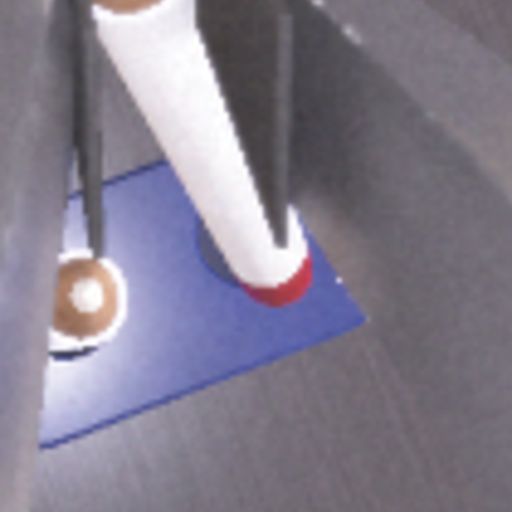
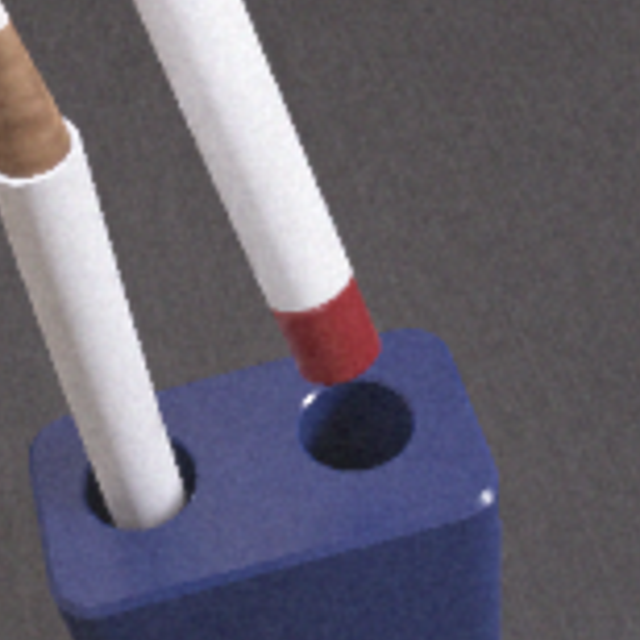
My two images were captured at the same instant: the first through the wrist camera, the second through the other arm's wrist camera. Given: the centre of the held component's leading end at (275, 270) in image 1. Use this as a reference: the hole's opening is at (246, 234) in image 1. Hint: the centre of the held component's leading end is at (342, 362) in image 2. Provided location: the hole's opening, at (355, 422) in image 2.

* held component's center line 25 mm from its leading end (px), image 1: (254, 225)
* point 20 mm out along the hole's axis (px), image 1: (264, 227)
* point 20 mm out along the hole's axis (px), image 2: (343, 341)
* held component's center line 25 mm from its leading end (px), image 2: (280, 218)
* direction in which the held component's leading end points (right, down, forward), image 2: [0.28, 0.74, 0.61]
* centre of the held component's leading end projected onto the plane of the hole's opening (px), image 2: (356, 459)
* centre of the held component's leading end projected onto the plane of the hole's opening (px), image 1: (253, 274)

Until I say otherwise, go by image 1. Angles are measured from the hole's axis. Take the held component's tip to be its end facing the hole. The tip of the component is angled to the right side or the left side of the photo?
It is angled to the right side.

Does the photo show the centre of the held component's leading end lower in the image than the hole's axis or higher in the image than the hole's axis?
lower

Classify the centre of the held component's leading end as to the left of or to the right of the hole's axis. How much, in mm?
right, 0.8 mm

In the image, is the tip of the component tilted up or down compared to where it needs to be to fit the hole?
down

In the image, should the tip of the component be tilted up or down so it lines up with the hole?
up

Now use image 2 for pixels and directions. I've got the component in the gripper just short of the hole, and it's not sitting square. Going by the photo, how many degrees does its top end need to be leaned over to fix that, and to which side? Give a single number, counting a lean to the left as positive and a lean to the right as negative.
-13.0°

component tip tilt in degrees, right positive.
13.0
